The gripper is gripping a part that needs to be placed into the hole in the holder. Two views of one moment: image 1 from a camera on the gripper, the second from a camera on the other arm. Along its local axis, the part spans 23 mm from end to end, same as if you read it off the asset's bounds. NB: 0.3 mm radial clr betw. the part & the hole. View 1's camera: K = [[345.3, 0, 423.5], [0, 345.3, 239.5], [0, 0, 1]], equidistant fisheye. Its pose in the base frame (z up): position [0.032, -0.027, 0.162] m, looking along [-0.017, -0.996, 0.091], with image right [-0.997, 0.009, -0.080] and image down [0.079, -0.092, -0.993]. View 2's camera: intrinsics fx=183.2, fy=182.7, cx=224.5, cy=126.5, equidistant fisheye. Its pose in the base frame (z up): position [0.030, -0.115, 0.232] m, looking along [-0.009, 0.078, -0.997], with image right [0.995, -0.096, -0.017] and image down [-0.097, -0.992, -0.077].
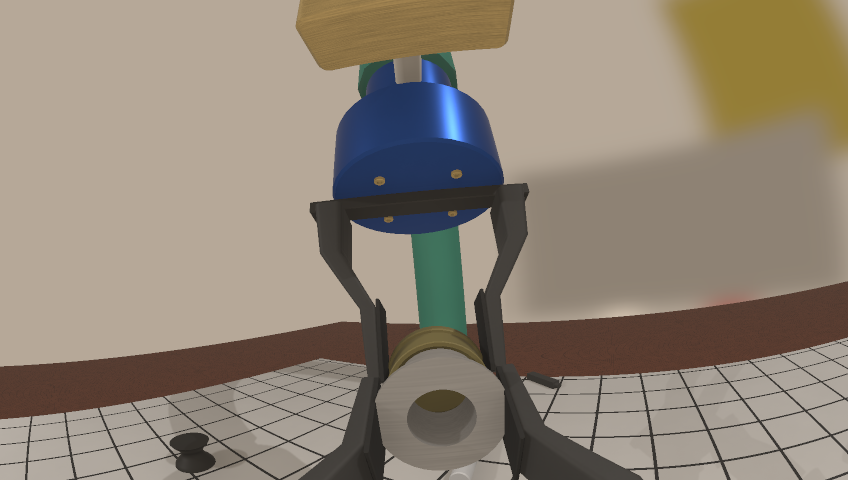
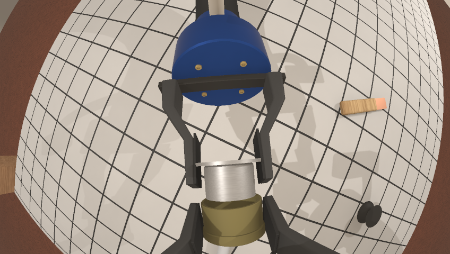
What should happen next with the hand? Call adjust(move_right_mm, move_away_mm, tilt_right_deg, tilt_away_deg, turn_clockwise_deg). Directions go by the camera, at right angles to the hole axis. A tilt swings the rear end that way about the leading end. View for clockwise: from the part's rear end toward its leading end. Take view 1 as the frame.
adjust(-0.2, 2.6, 2, -5, 0)
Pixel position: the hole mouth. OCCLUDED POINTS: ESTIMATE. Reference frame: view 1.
[439, 391]
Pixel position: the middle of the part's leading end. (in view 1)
[439, 387]
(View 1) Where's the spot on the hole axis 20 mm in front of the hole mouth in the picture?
[442, 413]
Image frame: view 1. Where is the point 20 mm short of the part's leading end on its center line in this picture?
[441, 415]
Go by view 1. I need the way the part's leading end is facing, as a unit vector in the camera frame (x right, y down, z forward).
[0.00, -0.03, 1.00]
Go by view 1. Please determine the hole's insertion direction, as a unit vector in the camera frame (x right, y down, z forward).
[-0.01, 0.06, 1.00]
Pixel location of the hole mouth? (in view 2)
[231, 199]
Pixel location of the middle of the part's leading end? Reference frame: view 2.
[230, 196]
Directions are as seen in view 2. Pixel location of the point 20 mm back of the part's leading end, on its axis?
[228, 165]
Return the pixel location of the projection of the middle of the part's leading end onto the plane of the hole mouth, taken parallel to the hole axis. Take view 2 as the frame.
[231, 200]
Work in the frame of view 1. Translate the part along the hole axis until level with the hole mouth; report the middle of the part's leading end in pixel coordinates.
[438, 385]
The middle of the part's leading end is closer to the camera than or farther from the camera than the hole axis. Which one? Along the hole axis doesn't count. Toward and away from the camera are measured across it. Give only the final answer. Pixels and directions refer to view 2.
closer
